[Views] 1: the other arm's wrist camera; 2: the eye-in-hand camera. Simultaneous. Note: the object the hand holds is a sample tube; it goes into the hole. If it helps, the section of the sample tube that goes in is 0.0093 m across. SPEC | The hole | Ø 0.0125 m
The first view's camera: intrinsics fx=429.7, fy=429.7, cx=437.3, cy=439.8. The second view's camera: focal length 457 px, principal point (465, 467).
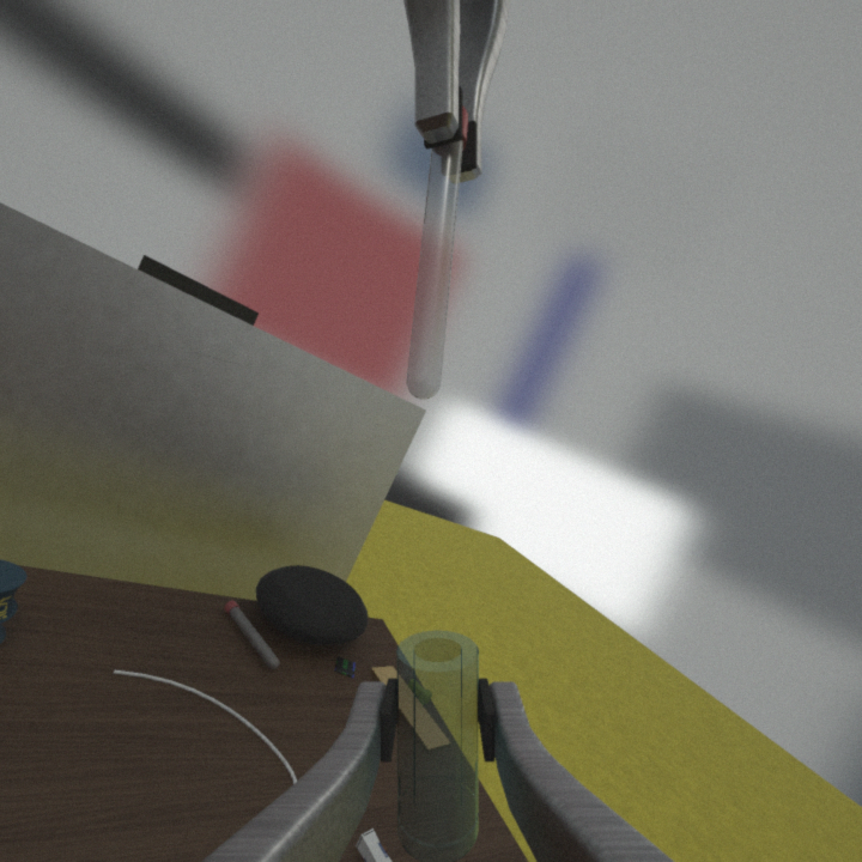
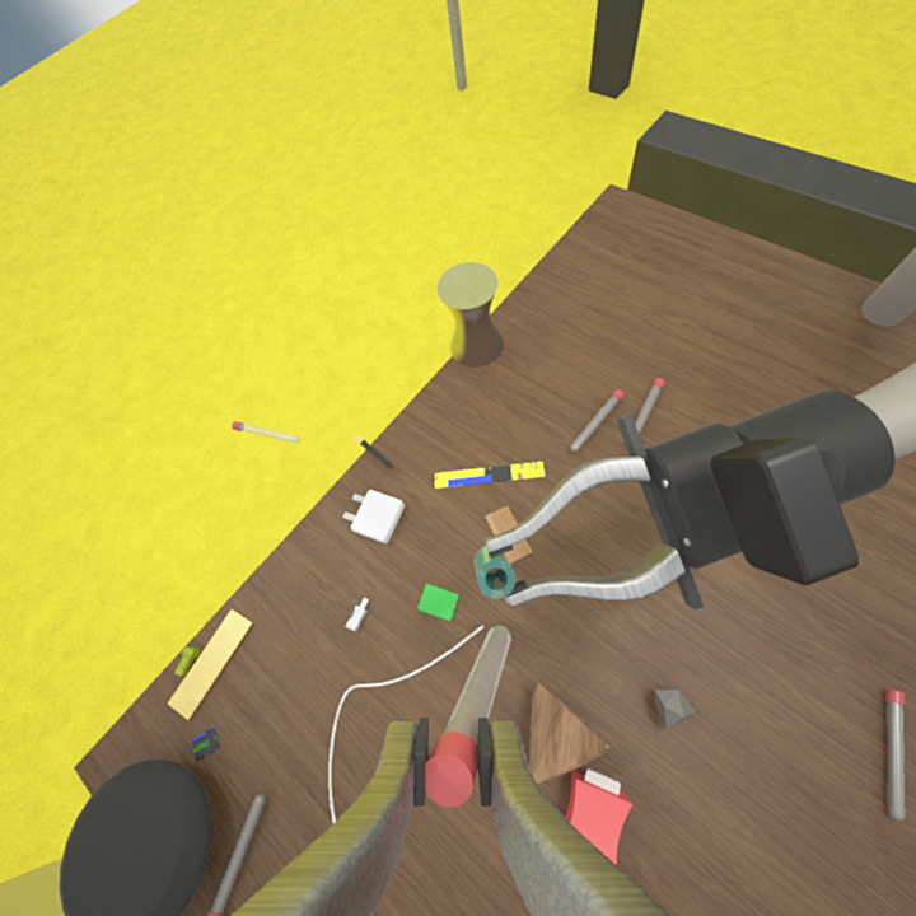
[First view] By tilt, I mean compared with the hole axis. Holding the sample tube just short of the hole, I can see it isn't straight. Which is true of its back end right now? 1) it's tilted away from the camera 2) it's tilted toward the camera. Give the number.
1
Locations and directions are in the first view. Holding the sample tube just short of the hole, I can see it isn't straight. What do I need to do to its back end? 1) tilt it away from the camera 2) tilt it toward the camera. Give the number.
2
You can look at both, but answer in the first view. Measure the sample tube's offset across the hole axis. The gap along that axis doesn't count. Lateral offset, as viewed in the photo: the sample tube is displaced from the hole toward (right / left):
Left
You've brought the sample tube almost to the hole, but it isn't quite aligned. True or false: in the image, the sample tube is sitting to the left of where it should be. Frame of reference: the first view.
True
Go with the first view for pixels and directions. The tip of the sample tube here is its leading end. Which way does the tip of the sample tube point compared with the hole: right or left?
Left
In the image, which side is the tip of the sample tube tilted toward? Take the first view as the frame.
Left
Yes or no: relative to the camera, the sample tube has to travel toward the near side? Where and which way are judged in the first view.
Yes
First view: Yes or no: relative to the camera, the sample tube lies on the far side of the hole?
Yes
